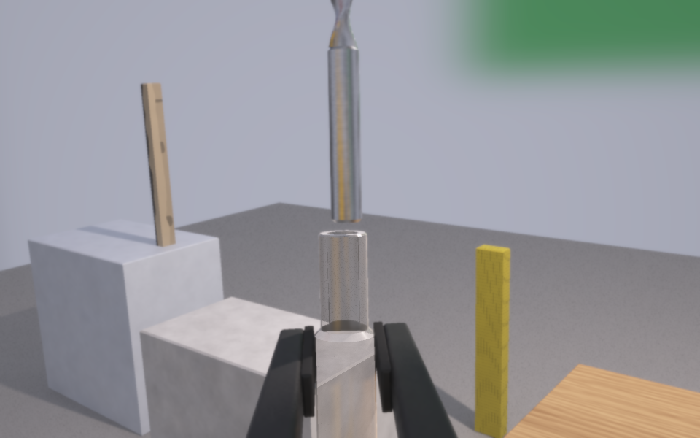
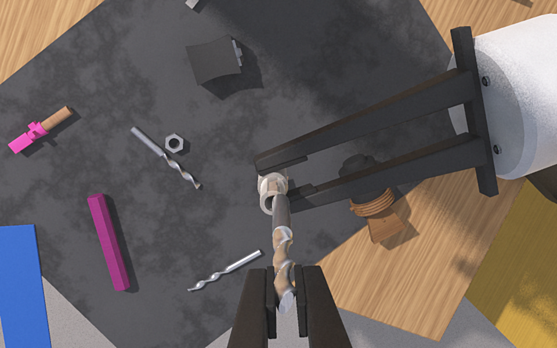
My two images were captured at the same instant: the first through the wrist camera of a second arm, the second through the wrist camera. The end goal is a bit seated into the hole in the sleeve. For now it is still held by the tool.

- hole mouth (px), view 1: x=342, y=232
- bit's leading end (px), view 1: x=346, y=221
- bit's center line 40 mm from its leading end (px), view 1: x=343, y=36
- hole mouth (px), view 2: x=272, y=203
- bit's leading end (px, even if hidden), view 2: x=280, y=201
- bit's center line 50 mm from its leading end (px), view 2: x=283, y=250
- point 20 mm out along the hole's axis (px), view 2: x=273, y=220
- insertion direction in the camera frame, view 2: [-0.01, -0.27, 0.96]
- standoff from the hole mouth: 2.8 mm
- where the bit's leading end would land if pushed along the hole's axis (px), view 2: x=280, y=199
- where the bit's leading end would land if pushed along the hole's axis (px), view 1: x=347, y=234
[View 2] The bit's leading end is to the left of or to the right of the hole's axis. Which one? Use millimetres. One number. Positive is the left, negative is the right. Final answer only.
-3.2
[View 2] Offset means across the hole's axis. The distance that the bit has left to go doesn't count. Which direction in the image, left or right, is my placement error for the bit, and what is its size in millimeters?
Right, 3.2 mm
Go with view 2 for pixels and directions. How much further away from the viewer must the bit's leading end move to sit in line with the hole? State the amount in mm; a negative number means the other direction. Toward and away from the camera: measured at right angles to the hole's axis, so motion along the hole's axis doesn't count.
1.8
